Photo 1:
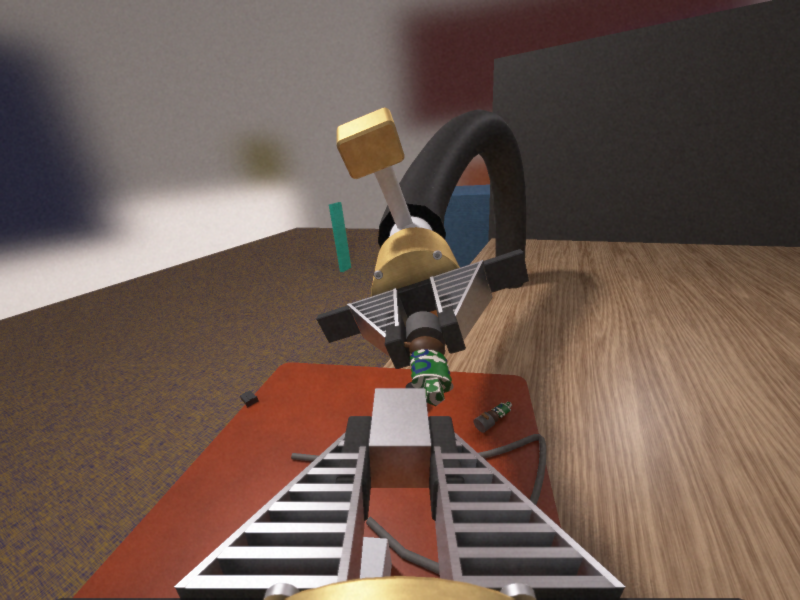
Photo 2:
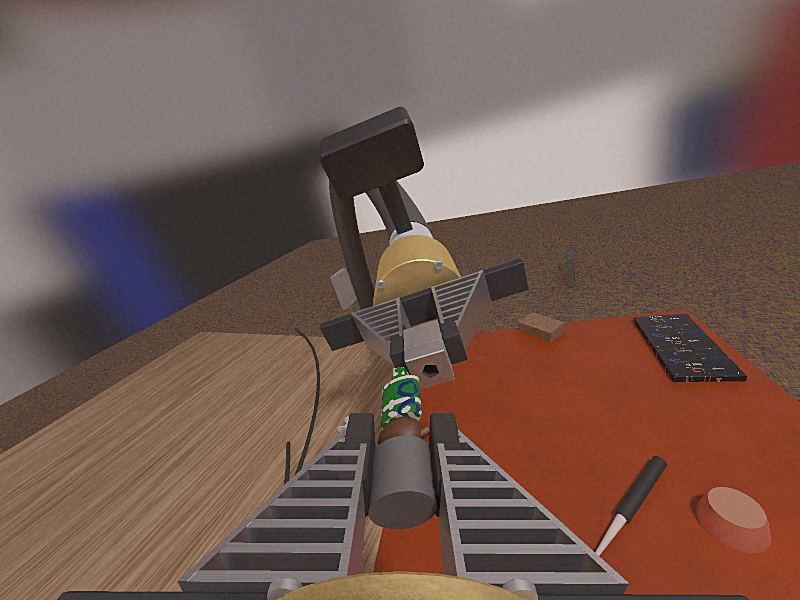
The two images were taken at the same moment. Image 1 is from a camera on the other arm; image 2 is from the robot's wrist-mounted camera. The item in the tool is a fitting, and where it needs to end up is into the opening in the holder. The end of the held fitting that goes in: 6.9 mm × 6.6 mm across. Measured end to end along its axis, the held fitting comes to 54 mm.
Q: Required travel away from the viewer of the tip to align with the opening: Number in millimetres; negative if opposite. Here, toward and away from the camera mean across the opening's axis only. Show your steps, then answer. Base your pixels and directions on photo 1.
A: Photo 1: tip at [434, 398], opening at [400, 406]
Photo 2: tip at [400, 373], opening at [430, 371]
Let g be the gap along the axis, d the offset away from photo 1's camera, and s the offset to the right in photo 1
s ≈ 12.1 mm
In photo 1 it looks 2.7 mm out along the axis: 0.66 g - 0.75 d + 0.06 s = 2.7
In photo 2 it looks -0.9 mm out along the axis: 0.63 g + 0.77 d + 0.08 s = -0.9
Solving: g = 0.1 mm, d = -2.5 mm
=> 2.5
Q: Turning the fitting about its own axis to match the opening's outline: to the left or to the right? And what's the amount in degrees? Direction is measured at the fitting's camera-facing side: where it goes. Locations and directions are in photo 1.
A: 9° left
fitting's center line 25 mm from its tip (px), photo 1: [428, 357]
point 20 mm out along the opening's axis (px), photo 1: [400, 372]
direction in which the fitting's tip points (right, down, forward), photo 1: [0.00, 0.39, -0.92]
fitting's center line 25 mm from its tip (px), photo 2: [401, 421]
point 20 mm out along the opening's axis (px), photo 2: [435, 407]
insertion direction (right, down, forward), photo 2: [-0.01, -0.44, 0.90]
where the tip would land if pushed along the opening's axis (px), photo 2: [400, 372]
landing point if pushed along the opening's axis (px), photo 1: [434, 398]
